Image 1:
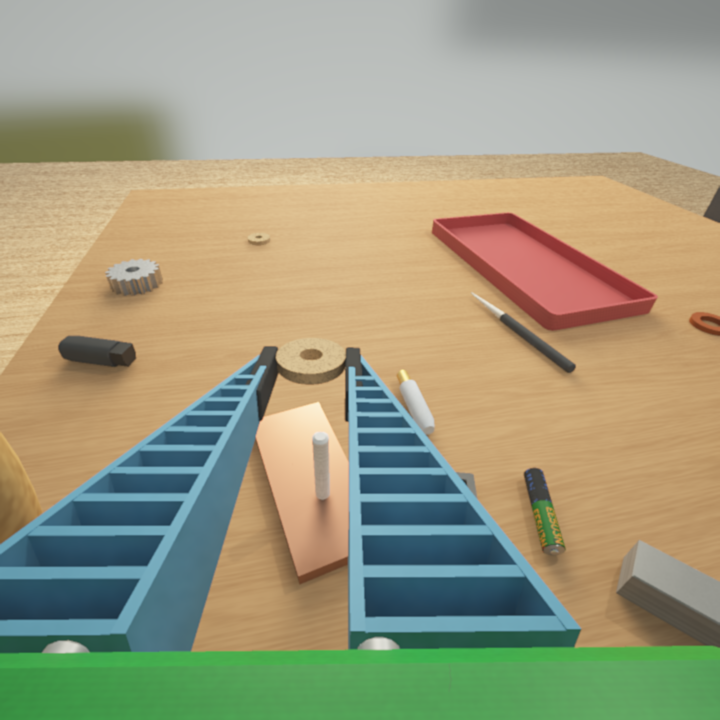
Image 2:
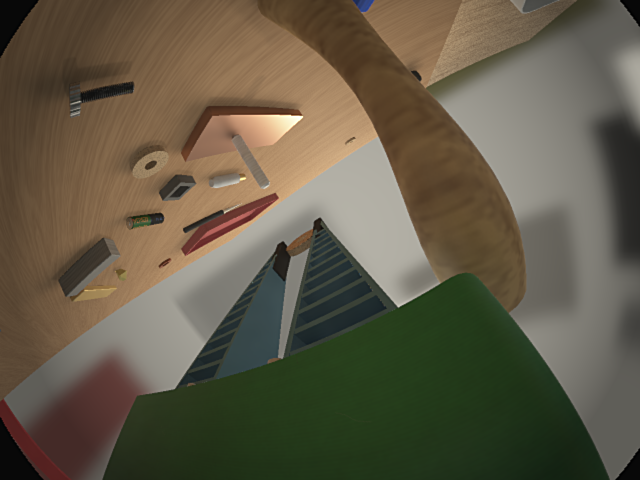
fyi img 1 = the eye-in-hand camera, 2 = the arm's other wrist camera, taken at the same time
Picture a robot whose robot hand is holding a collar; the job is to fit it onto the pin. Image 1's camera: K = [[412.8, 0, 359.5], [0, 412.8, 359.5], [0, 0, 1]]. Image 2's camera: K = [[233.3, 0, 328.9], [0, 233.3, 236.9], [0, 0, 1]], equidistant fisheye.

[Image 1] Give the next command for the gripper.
Swing the collar's tail end 7° towards the camera, pivoting on its leading end. Move the collar 2.1 mm right and 2.7 mm away from the camera. Then push it straight on.
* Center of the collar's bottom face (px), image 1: [311, 365]
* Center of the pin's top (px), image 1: [320, 436]
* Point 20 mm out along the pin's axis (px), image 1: [318, 403]
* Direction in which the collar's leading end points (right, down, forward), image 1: [-0.04, 0.85, 0.52]
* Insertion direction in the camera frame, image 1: [-0.03, 0.79, 0.62]
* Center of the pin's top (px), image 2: [266, 186]
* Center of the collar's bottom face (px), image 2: [301, 238]
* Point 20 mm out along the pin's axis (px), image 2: [282, 211]
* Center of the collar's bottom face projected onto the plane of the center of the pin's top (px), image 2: [266, 185]
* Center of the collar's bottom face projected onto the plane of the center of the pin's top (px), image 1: [315, 441]
